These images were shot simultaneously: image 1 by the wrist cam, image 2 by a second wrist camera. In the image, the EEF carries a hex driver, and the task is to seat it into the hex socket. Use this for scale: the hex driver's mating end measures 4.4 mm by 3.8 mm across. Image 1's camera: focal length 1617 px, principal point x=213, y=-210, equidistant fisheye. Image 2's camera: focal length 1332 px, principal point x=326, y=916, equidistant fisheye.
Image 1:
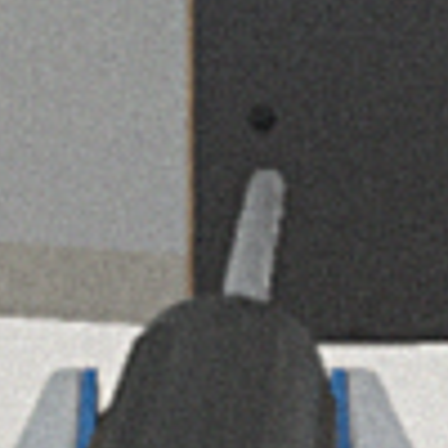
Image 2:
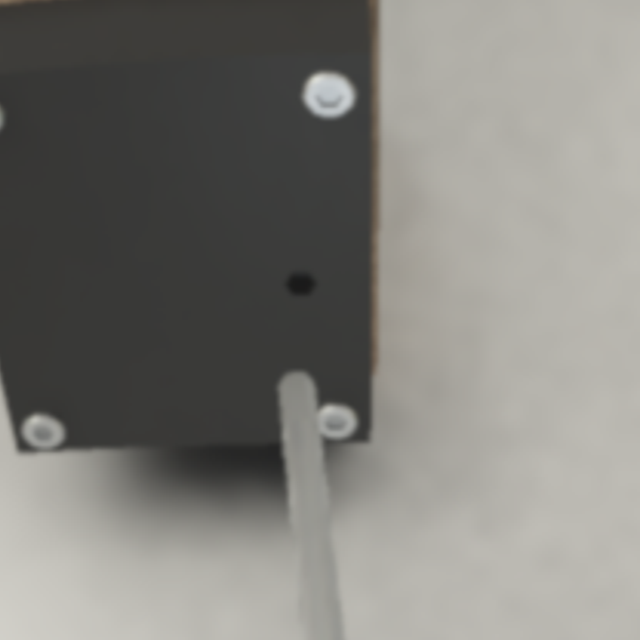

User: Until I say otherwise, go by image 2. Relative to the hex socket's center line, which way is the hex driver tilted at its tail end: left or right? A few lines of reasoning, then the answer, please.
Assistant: Leading end at x=296, y=383
30 mm back along its center line: x=313, y=542
If it were straight, that would be at x=289, y=544
The difference has a component of 23.5 px right
At about 9.06 px/mm, that's 23.5 / 9.06 = 2.6 mm
Its tail end leans asin(2.6 / 30) = 5° that way, so its leading end points left
Answer: right
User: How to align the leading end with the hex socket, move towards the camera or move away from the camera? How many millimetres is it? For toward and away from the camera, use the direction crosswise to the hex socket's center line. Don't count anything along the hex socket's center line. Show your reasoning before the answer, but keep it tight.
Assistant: Image 2: leading end at x=296, y=383, hex socket at x=301, y=284
Image 1: leading end at x=267, y=183, hex socket at x=262, y=117
Let g be the gap along the axis, d the offset away from image 2's camera, and s the offset to the right in image 2
s ≈ -0.1 mm
In image 2 it looks 12.8 mm out along the axis: 0.54 g + 0.84 d = 12.8
In image 1 it looks 8.6 mm out along the axis: 0.23 g - 0.95 d - 0.19 s = 8.6
Solving: g = 27.4 mm, d = -2.4 mm
Answer: away, 2.4 mm
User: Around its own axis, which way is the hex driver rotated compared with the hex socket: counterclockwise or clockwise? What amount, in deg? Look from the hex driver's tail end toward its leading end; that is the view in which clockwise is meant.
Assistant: Hard to tell from this view: probably between 24° clockwise and 4° counterclockwise. I'd look again from closer, or from another side.
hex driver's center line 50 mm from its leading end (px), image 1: x=239, y=318
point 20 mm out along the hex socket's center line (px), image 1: x=266, y=151
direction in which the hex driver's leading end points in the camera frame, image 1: [0.09, -0.04, 1.00]
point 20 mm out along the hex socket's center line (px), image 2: x=297, y=364
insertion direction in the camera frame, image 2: [0.01, -0.86, 0.50]
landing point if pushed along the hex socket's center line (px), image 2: x=301, y=270
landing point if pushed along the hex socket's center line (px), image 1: x=261, y=133
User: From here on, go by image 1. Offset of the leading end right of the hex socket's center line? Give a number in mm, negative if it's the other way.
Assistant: -0.1
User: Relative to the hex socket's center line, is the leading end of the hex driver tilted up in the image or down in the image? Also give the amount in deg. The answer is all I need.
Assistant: 0°
